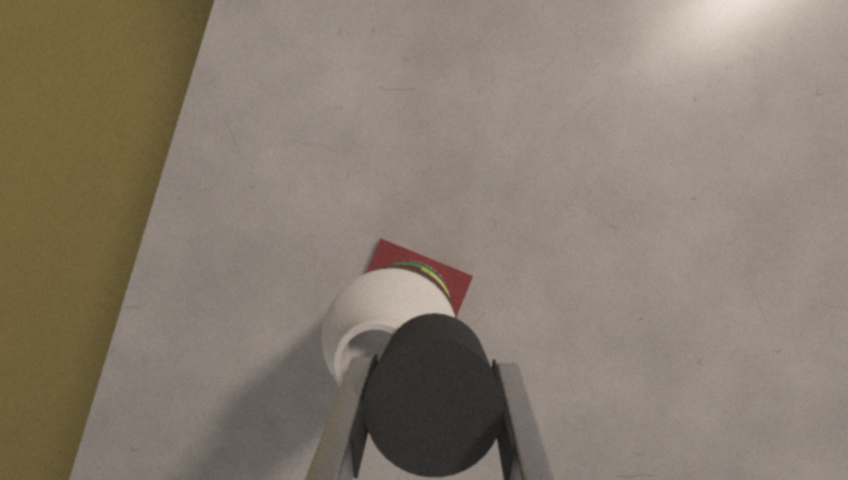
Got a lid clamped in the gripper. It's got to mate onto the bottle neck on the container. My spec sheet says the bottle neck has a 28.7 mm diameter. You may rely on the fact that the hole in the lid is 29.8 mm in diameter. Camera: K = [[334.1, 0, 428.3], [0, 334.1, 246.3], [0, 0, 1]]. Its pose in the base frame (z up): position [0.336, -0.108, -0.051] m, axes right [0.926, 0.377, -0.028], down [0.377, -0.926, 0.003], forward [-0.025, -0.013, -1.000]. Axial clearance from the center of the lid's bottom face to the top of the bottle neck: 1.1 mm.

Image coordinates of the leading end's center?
(434, 363)
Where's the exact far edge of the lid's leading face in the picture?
(420, 412)
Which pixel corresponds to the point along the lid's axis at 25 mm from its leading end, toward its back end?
(433, 398)
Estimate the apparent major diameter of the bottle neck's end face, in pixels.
83 px
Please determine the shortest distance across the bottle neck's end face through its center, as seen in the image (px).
82 px
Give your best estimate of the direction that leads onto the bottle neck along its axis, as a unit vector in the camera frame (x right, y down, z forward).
[0.03, 0.00, 1.00]
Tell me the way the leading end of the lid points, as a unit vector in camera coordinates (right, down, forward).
[0.03, 0.00, 1.00]
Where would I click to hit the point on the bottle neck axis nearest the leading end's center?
(374, 366)
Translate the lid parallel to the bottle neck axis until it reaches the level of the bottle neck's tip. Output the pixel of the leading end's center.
(434, 362)
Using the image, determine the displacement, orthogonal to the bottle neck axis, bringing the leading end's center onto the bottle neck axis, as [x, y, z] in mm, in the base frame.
[-17.8, -8.3, 0.0]
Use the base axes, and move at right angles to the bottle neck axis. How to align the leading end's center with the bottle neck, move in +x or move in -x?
-x
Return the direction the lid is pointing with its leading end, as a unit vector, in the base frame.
[0.00, 0.00, -1.00]
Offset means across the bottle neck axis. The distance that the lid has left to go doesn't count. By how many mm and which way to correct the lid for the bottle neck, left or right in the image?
18.6 mm left
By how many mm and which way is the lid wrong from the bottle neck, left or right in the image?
18.6 mm right
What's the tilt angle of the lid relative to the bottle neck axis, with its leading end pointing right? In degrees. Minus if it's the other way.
0
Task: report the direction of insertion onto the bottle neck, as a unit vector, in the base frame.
[0.00, 0.00, -1.00]
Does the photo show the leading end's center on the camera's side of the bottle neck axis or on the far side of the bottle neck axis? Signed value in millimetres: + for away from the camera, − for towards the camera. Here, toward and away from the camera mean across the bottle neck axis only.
-6.3
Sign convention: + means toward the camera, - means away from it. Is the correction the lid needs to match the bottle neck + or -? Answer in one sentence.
The correction is -.
